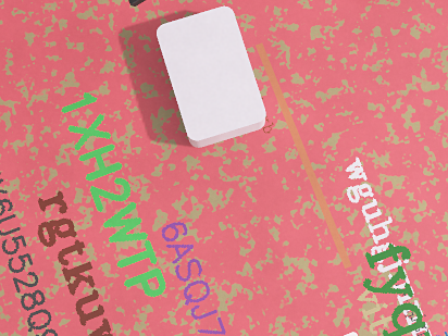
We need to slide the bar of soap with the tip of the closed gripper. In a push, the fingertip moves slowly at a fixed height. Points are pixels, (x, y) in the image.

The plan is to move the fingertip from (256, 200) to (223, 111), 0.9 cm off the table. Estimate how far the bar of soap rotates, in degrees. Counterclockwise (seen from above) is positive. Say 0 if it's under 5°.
0
